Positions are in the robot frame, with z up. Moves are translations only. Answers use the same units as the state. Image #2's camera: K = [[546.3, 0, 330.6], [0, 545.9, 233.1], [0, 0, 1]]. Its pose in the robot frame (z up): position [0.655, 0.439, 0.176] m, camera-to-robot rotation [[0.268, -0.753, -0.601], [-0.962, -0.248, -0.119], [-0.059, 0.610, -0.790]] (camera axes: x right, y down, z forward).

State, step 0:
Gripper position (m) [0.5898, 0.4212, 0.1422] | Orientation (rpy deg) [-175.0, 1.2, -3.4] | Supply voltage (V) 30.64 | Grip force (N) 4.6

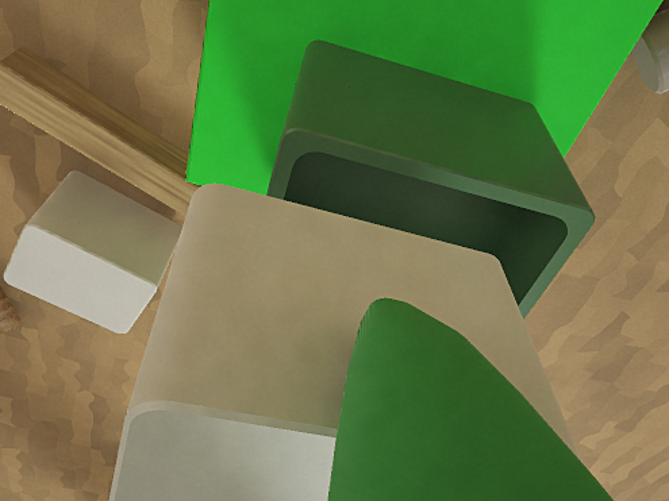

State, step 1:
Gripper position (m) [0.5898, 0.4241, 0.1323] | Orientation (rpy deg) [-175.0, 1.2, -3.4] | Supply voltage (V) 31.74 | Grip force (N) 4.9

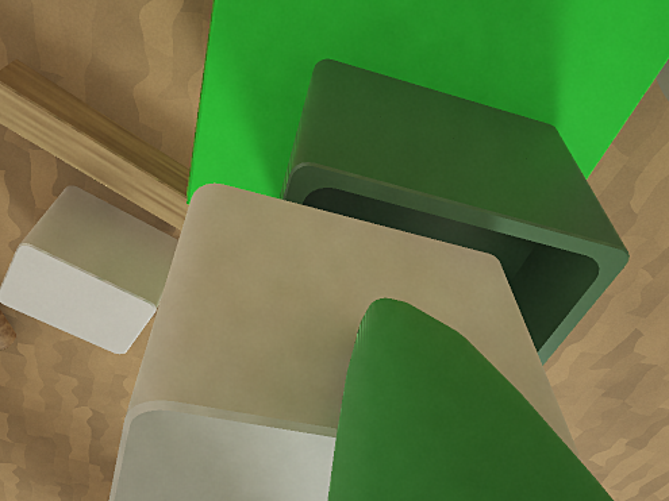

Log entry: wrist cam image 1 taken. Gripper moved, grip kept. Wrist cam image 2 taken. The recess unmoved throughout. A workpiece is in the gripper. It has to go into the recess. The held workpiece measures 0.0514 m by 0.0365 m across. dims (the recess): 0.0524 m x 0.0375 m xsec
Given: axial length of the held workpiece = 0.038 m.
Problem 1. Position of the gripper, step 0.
[0.5898, 0.4212, 0.1422]

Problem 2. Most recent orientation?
[-175.0, 1.2, -3.4]

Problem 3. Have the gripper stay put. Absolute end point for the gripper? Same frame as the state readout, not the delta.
[0.5898, 0.4241, 0.1323]
